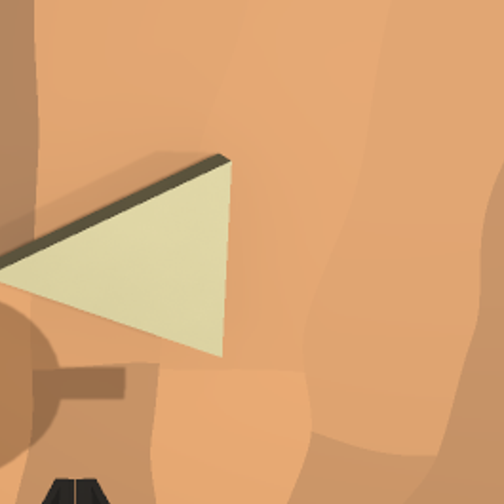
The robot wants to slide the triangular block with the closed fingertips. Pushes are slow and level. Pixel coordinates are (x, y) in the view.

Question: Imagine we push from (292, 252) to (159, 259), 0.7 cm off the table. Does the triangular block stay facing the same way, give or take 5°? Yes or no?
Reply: Yes
